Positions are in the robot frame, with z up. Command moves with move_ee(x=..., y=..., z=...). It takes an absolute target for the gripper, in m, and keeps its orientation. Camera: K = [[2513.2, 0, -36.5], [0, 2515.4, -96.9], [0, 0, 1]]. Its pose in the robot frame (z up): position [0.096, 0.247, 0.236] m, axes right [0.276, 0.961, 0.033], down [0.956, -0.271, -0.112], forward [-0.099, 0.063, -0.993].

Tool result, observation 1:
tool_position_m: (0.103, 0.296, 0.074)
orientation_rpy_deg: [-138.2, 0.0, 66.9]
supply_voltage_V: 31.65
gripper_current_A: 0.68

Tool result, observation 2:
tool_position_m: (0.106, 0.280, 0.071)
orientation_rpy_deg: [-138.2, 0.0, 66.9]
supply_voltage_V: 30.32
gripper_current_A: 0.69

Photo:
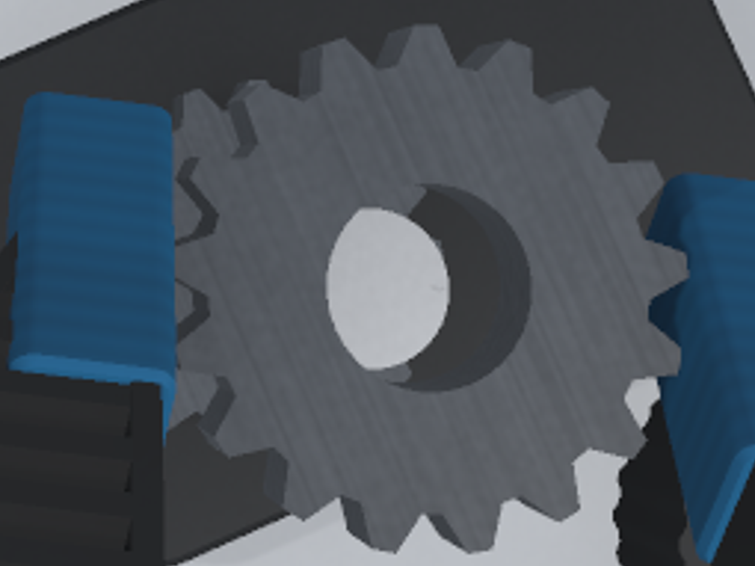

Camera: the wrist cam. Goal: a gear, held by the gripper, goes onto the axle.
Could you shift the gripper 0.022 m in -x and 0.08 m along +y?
move_ee(x=0.084, y=0.360, z=0.071)
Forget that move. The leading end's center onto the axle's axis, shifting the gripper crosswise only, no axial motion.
move_ee(x=0.106, y=0.279, z=0.071)
